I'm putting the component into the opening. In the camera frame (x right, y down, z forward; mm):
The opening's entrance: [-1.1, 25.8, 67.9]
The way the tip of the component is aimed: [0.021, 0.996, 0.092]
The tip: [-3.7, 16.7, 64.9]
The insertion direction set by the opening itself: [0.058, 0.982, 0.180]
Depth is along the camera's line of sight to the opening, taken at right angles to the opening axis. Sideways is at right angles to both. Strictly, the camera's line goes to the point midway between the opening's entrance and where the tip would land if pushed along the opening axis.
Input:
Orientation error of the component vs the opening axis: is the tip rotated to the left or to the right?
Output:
Left
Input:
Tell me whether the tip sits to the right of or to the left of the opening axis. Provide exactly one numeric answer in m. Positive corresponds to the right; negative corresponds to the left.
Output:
-0.0021
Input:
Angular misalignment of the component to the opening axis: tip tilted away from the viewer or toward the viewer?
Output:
Toward
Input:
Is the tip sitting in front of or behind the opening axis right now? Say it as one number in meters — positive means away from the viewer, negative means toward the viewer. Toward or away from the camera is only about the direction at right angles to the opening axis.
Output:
-0.0011
